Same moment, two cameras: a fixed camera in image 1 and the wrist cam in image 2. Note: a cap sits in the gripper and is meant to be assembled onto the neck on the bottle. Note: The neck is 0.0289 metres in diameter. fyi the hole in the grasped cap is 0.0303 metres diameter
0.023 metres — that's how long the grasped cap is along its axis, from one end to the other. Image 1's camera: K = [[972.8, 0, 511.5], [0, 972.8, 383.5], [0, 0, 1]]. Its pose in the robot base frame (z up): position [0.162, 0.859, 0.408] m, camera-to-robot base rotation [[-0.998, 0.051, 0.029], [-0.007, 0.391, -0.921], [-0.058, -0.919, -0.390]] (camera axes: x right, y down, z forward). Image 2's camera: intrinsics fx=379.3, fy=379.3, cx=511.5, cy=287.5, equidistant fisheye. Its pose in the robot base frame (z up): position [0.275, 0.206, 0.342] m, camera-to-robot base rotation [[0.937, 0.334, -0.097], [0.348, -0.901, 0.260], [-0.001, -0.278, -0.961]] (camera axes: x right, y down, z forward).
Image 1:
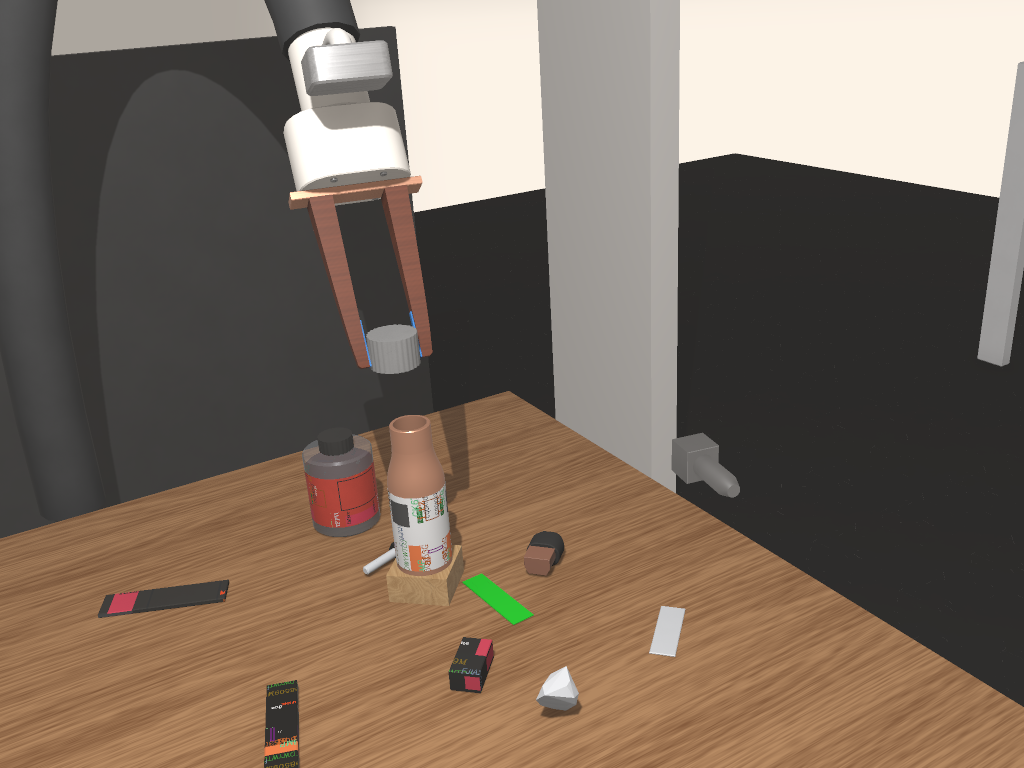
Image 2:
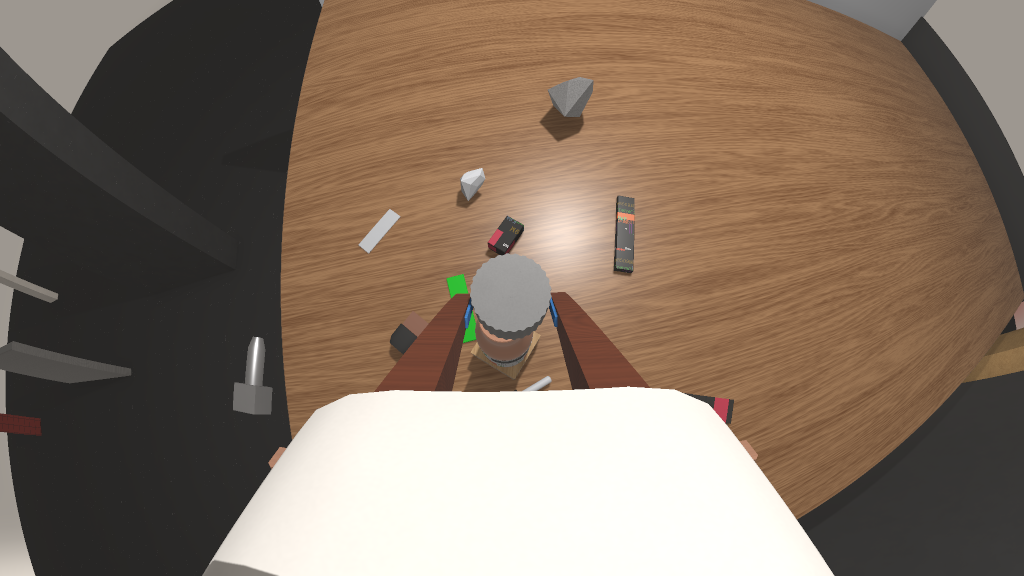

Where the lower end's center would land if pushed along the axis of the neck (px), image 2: (511,322)
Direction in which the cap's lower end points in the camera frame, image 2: [0.00, 0.28, 0.96]
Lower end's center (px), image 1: (395,364)
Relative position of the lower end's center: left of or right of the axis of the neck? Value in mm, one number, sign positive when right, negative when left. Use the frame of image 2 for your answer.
5
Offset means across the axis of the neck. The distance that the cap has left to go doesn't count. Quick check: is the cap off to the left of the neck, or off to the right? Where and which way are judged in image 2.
It's off to the right.
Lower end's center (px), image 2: (510,304)
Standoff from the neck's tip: 44 mm
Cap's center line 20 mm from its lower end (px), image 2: (510,293)
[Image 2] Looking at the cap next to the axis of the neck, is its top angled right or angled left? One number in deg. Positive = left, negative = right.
0
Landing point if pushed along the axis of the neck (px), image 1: (401,423)
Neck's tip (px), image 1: (409,423)
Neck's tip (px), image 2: (502,318)
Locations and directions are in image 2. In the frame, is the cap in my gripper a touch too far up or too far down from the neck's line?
down
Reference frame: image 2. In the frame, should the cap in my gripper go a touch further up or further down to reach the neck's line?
up
